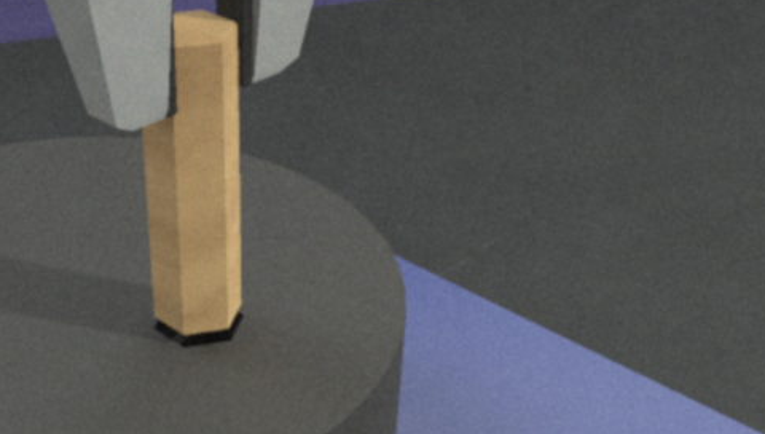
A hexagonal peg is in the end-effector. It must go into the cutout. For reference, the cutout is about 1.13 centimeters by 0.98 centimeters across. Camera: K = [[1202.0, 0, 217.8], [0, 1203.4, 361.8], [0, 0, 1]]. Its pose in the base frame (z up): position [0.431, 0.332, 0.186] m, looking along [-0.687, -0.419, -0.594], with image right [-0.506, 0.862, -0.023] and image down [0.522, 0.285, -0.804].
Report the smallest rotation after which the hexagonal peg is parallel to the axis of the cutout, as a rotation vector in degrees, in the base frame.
[0, 0, 0]
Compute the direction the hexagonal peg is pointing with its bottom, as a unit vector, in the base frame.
[0.00, 0.00, -1.00]
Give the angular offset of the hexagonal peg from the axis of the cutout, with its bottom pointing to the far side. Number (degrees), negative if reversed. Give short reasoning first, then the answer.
Bottom at (198, 311)
30 mm back along its center line: (189, 76)
If it were straight, that would be at (188, 76)
The difference has a component of 0.0 px to the far side
At about 3.81 px/mm, that's 0.0 / 3.81 = 0.0 mm
Its upper end leans asin(0.0 / 30) = 0° that way
Answer: 0
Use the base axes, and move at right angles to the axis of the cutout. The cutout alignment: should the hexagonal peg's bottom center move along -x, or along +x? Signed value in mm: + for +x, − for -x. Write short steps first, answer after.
Move right ≈ 0.0 mm, along [-0.54, 0.84, 0.00]
Move to the far side ≈ 0.1 mm, along [-0.84, -0.54, 0.00]
x: 0.0 × -0.54 + 0.1 × -0.84 = -0.1 mm
Answer: -0.1
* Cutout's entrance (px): (198, 321)
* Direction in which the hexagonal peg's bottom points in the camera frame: [0.02, 0.80, 0.59]
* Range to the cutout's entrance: 14.6 cm
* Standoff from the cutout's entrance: 1.5 mm
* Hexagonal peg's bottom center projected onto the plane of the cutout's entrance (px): (198, 321)
